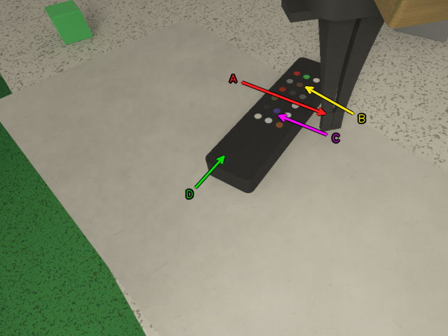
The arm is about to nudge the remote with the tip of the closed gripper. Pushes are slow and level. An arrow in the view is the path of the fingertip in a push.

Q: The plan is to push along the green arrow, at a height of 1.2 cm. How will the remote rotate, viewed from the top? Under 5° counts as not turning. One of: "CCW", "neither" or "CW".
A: neither
